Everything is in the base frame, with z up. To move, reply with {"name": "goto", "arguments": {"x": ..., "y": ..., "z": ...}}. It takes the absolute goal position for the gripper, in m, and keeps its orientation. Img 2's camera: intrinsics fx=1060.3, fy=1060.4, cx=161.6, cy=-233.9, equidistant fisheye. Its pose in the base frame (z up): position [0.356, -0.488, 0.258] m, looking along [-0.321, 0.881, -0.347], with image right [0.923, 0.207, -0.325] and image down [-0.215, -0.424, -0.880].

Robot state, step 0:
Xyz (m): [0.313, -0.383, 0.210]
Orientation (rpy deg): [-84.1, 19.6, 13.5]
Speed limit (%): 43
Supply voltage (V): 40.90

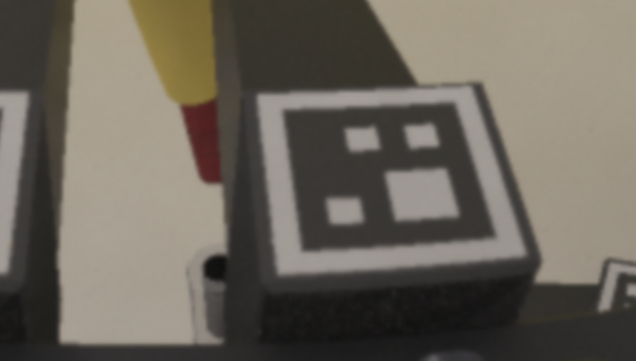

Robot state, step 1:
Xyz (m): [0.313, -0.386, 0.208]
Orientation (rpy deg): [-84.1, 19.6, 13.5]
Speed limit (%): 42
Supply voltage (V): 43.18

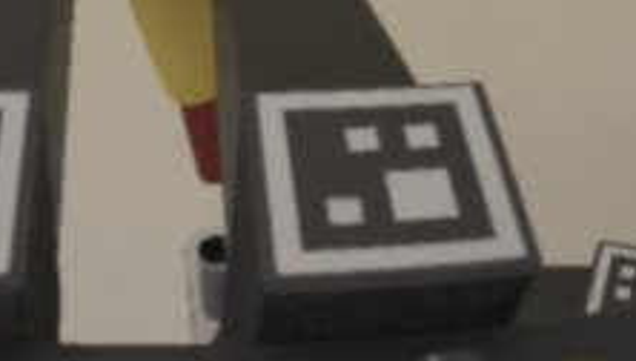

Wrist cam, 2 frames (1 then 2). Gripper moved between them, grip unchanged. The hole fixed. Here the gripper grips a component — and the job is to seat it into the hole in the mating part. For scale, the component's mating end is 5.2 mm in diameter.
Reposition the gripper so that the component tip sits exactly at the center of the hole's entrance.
{"name": "goto", "arguments": {"x": 0.306, "y": -0.382, "z": 0.188}}
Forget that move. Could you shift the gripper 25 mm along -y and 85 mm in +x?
{"name": "goto", "arguments": {"x": 0.398, "y": -0.411, "z": 0.208}}
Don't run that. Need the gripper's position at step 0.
[0.313, -0.383, 0.210]
